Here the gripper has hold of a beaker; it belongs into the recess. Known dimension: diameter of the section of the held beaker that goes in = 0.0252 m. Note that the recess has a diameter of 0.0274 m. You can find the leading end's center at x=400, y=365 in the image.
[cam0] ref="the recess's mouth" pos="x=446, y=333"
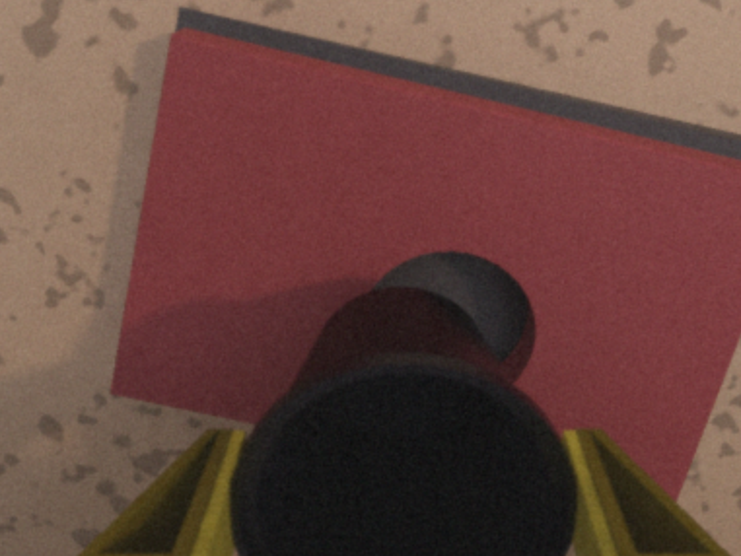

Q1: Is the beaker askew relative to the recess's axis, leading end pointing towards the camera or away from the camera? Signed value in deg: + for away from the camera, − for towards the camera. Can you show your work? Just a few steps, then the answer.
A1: Leading end at x=400, y=365
20 mm back along its center line: x=402, y=465
If it were straight, that would be at x=399, y=460
The difference has a component of 5.1 px away from the camera
At about 7.31 px/mm, that's 5.1 / 7.31 = 0.7 mm
Its rear end leans asin(0.7 / 20) = 2° that way, so its leading end points towards the camera
=> -2
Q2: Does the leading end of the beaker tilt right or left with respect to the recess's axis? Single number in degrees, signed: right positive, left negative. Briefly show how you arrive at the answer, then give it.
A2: Leading end at x=400, y=365
20 mm back along its center line: x=402, y=465
If it were straight, that would be at x=399, y=460
The difference has a component of 3.3 px right
At about 8.49 px/mm, that's 3.3 / 8.49 = 0.4 mm
Its rear end leans asin(0.4 / 20) = 1° that way, so its leading end points left
=> -1
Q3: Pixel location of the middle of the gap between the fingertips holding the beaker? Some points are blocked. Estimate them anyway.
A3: x=404, y=461
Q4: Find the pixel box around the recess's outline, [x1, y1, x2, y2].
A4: [358, 251, 535, 410]
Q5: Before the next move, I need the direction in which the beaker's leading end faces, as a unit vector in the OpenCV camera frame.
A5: [-0.02, -0.27, 0.96]
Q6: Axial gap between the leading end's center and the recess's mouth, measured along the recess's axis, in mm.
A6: 8.6 mm
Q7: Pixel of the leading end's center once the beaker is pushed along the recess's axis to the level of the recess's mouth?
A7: x=400, y=334
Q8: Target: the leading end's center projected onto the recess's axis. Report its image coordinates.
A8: x=450, y=364
